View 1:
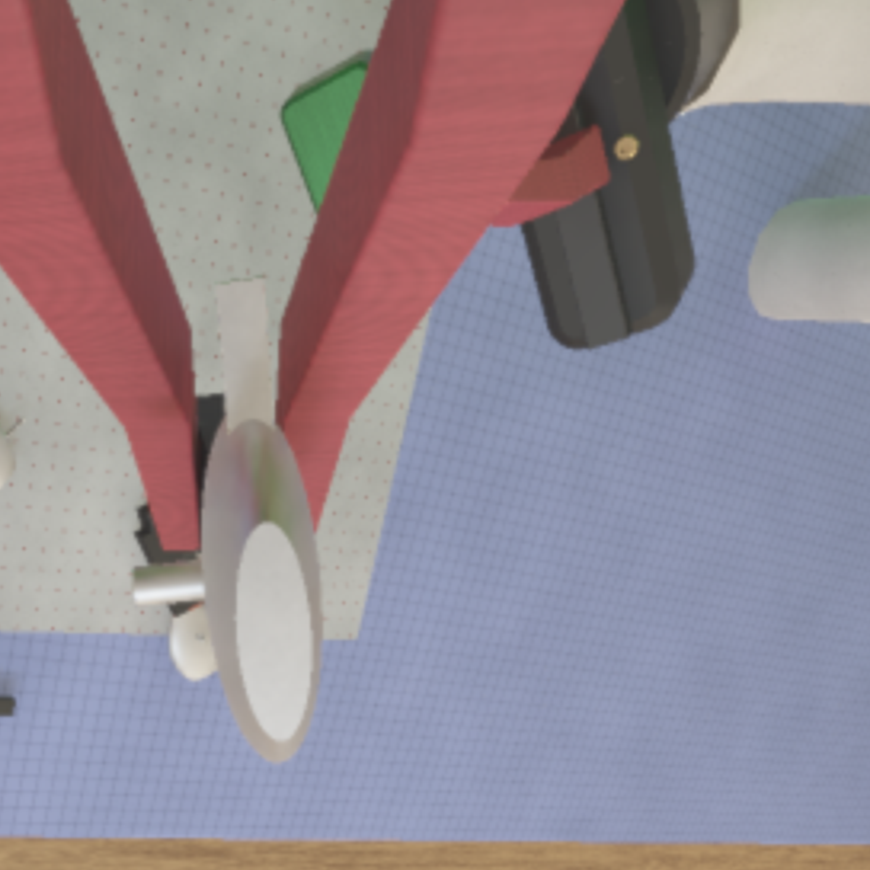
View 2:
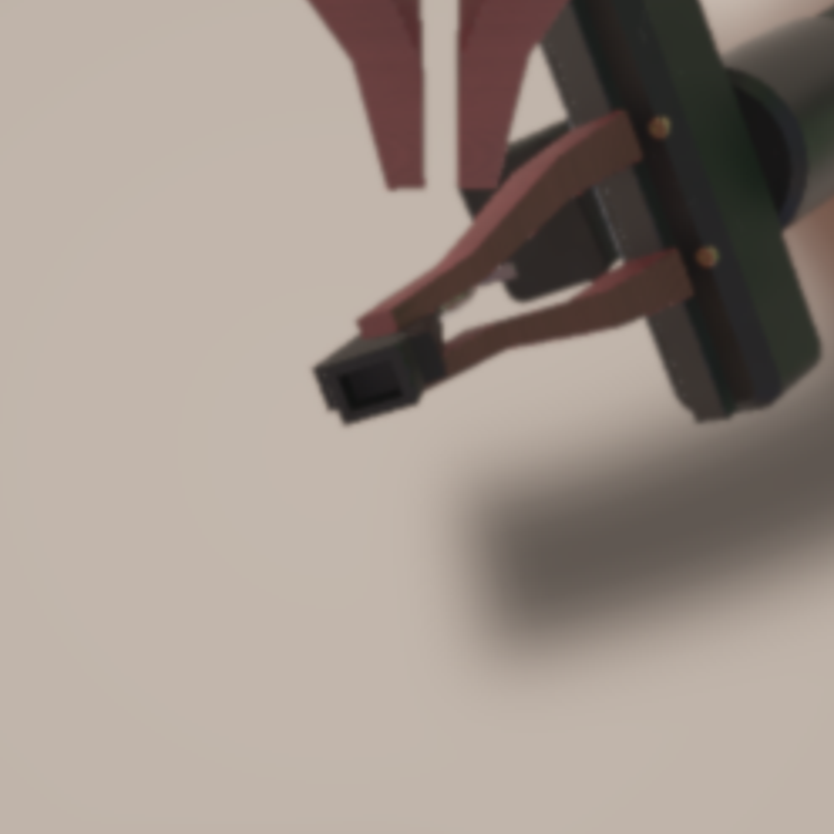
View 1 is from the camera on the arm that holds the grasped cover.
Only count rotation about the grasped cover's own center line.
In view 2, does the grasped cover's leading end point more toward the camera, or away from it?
toward
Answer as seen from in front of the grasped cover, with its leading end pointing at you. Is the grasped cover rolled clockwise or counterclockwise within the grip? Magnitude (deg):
clockwise, 4°
